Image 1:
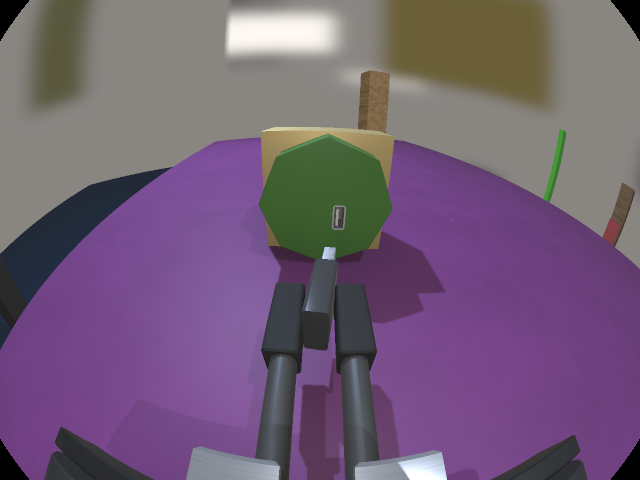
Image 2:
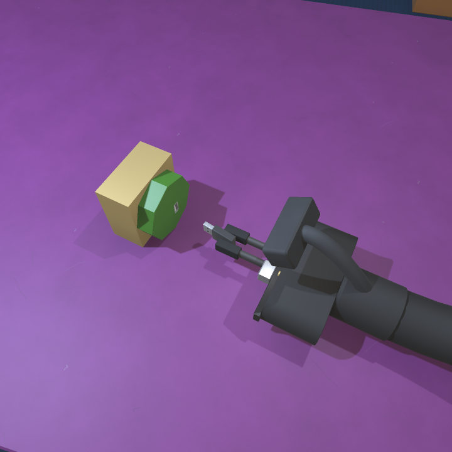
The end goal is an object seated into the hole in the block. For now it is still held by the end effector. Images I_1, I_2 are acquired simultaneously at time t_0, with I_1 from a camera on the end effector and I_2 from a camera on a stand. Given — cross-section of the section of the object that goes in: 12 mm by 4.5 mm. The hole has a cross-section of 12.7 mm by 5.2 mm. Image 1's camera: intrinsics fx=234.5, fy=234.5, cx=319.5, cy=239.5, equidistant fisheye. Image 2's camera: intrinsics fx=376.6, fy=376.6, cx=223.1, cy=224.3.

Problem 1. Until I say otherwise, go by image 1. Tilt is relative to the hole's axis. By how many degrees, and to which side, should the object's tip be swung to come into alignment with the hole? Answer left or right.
8 degrees, left
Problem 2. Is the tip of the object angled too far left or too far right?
Too far right
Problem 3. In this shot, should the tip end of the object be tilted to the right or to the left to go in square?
It should be tilted to the left.
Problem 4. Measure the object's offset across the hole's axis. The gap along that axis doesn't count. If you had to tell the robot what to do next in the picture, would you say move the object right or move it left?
I'd say move it right.
